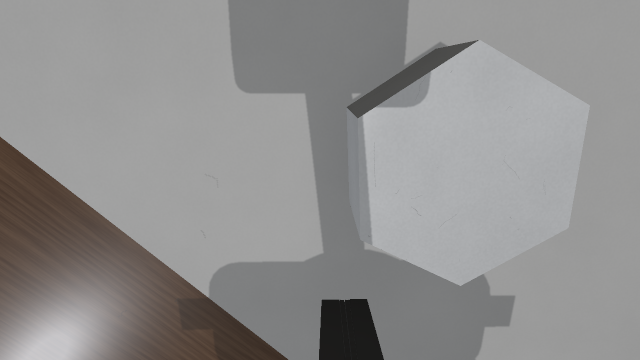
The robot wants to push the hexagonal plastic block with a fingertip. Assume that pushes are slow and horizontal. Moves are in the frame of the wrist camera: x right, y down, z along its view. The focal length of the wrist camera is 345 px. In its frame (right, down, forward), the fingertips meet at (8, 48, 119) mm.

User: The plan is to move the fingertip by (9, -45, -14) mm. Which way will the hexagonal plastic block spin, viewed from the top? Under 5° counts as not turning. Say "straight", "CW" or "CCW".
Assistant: CW

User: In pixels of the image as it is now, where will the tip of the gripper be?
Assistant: (377, 191)

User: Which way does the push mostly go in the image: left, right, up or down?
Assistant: up

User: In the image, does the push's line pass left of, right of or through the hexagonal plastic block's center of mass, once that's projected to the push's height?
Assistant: Left of it
